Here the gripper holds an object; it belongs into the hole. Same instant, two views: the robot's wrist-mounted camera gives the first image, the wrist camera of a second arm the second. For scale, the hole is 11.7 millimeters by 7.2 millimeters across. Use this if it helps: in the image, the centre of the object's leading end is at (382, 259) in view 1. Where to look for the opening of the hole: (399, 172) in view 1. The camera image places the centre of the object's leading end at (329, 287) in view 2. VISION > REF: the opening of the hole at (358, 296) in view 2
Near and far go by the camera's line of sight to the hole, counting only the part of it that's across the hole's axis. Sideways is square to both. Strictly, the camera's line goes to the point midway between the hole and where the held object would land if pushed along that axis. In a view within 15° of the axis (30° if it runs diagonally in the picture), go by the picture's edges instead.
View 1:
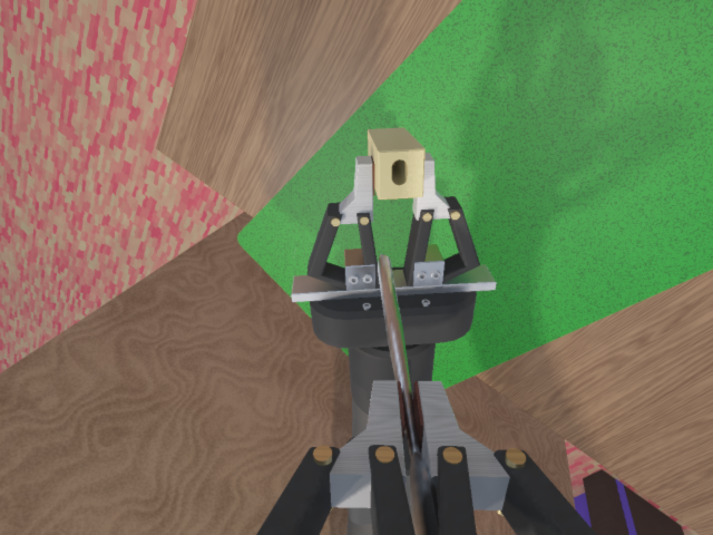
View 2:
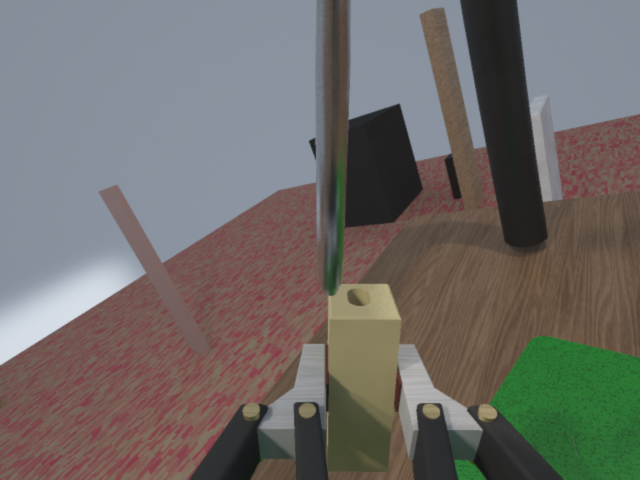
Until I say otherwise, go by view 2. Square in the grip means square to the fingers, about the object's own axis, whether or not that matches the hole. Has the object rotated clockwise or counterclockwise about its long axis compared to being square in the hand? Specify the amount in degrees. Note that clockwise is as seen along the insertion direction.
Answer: clockwise, 0.9°

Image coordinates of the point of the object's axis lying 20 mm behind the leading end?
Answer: (331, 206)

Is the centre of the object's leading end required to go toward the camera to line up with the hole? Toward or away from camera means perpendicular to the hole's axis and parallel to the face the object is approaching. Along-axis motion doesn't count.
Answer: no

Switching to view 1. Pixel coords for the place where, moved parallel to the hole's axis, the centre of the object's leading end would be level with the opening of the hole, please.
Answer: (378, 240)

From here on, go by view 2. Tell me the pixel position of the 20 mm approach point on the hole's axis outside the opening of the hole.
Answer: (361, 238)

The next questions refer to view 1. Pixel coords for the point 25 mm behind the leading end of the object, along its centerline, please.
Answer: (389, 298)

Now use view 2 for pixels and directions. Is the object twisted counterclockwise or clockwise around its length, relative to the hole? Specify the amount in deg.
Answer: clockwise, 1.9°

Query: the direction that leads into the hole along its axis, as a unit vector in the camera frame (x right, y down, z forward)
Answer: [0.00, 0.94, 0.34]

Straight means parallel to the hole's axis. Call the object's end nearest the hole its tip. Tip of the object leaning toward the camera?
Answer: No

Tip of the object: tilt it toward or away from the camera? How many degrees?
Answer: Toward, 12.2°

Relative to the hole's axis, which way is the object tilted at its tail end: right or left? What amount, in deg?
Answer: right, 0.7°

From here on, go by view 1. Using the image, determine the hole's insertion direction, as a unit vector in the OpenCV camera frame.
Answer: [-0.05, -0.45, 0.89]

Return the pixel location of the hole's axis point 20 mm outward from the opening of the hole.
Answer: (406, 184)

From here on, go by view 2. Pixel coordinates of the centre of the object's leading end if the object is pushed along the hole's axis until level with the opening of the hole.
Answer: (329, 363)

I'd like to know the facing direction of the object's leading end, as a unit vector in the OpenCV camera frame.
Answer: [0.00, 0.85, 0.53]

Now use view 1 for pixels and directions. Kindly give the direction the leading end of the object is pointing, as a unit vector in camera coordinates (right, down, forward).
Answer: [-0.05, -0.63, 0.77]
